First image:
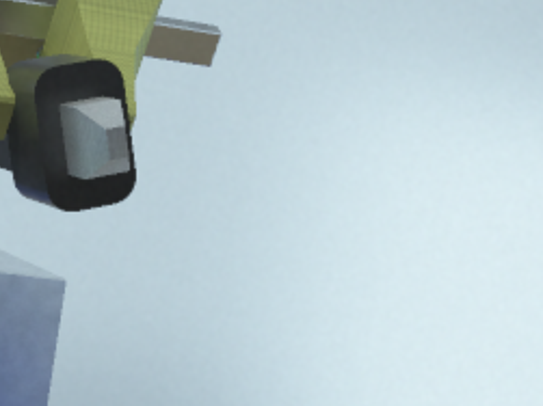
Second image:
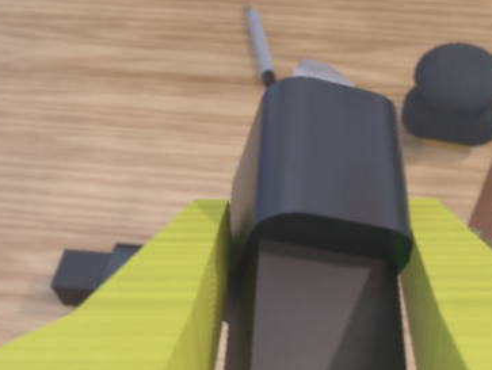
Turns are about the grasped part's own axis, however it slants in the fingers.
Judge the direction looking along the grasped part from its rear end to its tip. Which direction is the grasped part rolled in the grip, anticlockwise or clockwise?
Clockwise
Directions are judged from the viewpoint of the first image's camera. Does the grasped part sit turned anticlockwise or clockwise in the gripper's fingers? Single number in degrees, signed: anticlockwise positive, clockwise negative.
+18
